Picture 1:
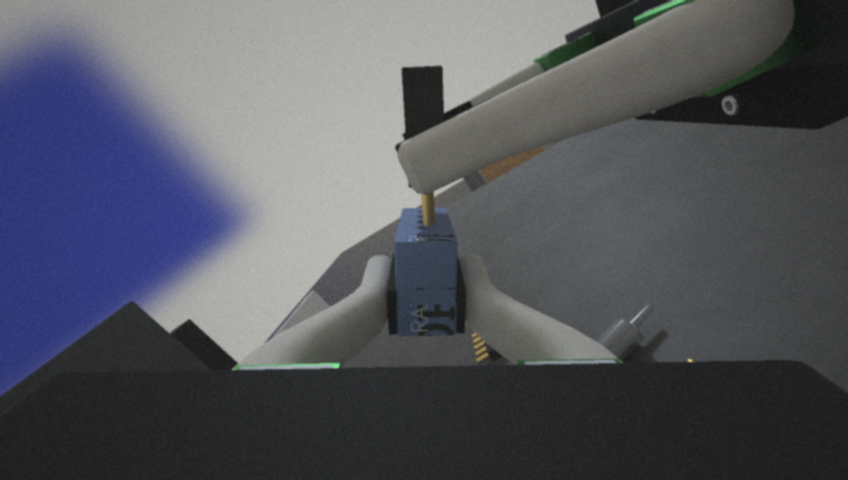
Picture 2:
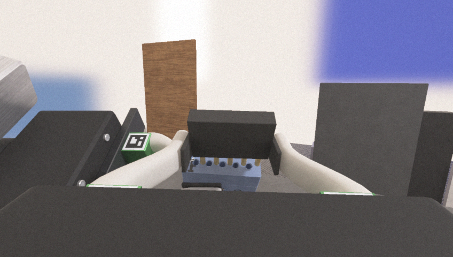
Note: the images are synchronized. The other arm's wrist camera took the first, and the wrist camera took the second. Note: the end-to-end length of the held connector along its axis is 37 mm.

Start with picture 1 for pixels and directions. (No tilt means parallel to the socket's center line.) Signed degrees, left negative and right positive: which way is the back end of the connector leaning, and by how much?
-2°
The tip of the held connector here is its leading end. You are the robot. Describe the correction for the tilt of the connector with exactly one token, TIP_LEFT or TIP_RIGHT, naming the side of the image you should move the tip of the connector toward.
TIP_LEFT
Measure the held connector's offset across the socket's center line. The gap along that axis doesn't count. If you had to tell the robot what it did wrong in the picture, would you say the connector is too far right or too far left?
I'd say it's too far right.
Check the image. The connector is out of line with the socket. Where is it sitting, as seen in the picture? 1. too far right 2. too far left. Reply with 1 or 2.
1
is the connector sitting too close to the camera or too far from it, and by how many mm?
too far from the camera, 4.5 mm
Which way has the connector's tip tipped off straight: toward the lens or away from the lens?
Away from the lens, by 4°.
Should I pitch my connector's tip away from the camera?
No.
